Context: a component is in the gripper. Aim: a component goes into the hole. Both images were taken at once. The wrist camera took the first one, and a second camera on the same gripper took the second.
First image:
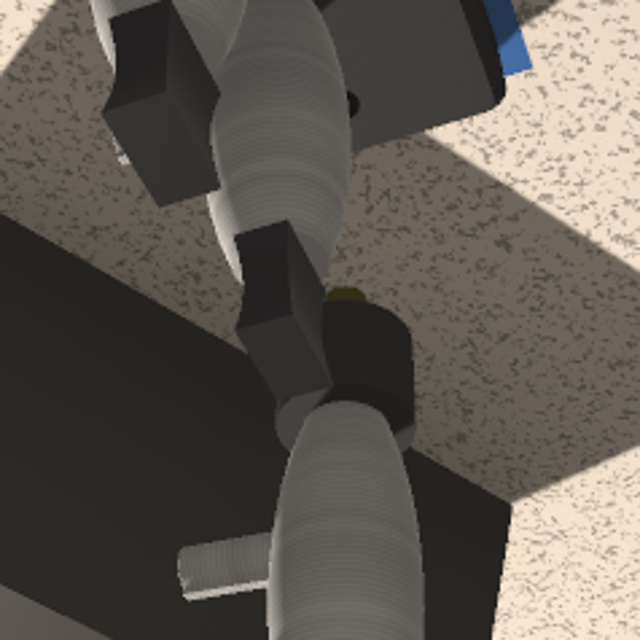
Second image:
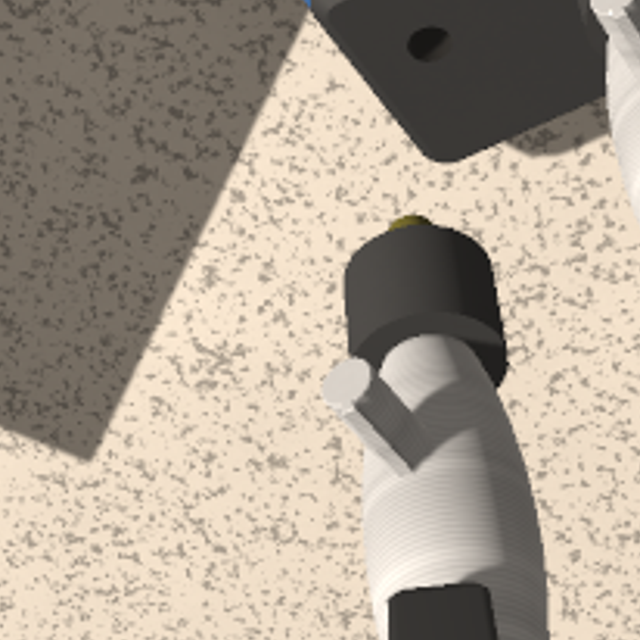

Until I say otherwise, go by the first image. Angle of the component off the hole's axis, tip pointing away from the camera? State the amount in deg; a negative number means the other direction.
1
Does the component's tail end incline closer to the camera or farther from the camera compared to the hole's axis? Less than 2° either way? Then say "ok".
ok
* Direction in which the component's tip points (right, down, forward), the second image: [-0.04, -0.65, 0.76]
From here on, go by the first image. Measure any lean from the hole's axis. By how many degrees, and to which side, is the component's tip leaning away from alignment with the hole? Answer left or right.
4 degrees, right
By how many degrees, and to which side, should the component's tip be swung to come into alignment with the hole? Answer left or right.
4 degrees, left
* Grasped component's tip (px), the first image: (345, 299)
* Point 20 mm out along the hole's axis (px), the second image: (452, 195)
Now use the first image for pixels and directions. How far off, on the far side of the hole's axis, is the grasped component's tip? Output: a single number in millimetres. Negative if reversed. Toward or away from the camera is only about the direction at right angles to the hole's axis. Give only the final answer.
3.7
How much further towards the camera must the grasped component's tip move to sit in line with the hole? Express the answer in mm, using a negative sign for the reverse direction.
3.7
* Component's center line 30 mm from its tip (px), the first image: (345, 569)
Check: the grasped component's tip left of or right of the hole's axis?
Left
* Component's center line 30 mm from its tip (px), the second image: (449, 521)
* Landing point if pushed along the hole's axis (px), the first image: (331, 133)
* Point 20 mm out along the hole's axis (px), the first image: (352, 240)
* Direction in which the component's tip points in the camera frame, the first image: [0.06, -0.71, 0.70]
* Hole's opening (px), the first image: (339, 105)
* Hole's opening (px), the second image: (429, 44)
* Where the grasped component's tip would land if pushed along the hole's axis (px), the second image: (389, 45)
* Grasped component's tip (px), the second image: (411, 231)
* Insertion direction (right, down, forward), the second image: [-0.04, -0.70, 0.72]
